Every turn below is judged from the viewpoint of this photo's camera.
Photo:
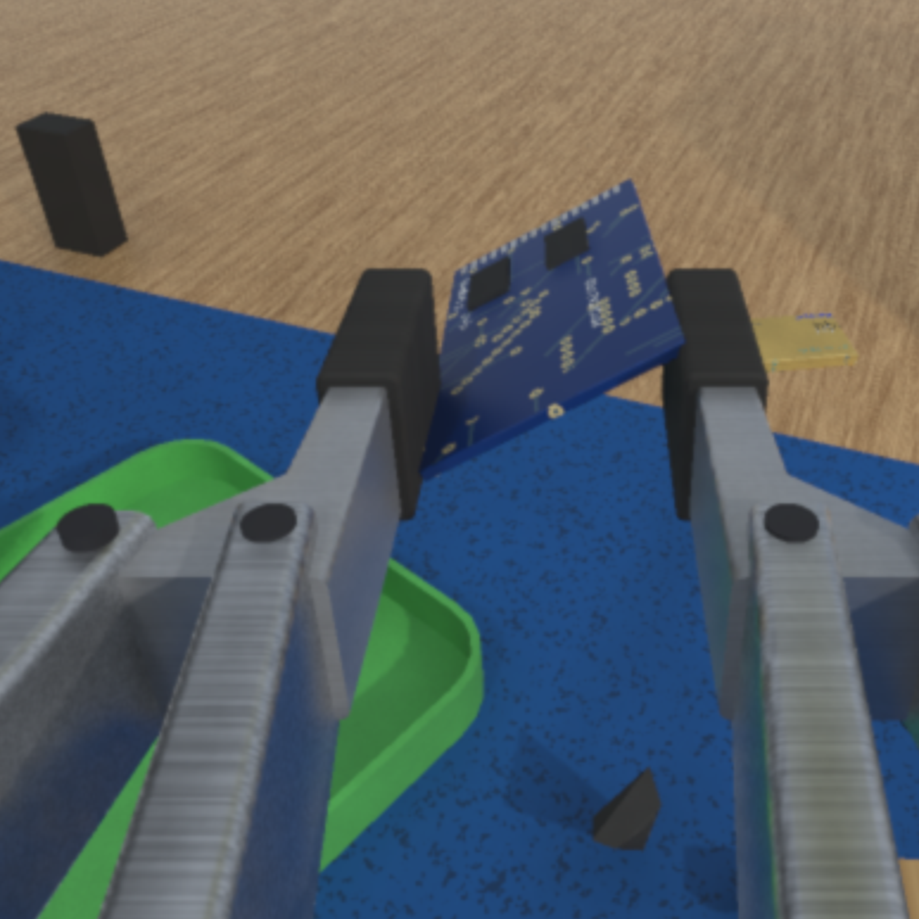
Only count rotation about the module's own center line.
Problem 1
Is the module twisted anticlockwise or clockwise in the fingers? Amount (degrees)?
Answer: Anticlockwise, 28 deg

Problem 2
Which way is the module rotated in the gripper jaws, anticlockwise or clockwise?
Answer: Anticlockwise
